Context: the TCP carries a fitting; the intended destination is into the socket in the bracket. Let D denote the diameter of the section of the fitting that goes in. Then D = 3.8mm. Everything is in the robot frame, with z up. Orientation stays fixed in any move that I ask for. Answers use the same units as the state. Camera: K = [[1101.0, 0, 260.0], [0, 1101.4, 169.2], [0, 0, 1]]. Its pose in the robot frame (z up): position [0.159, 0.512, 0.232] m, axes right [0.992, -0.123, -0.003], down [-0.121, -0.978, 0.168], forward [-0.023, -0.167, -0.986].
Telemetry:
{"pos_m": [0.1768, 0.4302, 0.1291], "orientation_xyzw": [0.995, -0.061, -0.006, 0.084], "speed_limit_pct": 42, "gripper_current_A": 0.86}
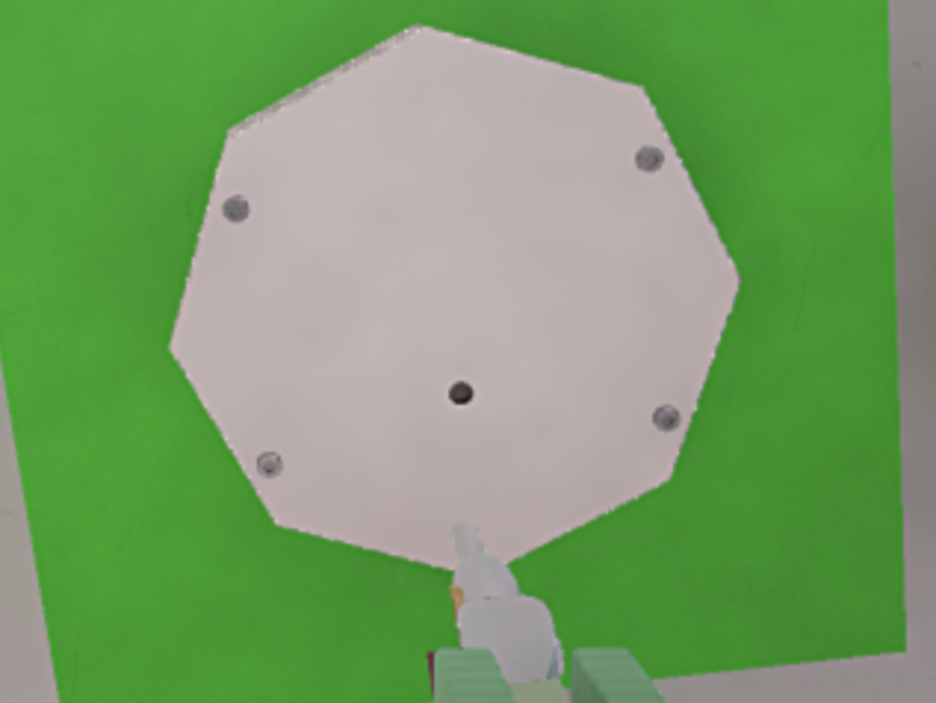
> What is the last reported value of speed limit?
42%
